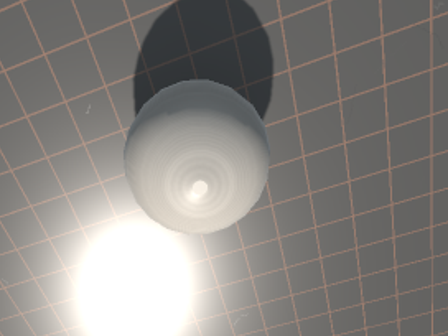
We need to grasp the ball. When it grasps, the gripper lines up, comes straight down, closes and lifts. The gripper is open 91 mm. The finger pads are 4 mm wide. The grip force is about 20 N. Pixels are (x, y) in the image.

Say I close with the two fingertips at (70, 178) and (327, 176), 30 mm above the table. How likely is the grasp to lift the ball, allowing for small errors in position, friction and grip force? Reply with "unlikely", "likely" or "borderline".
likely
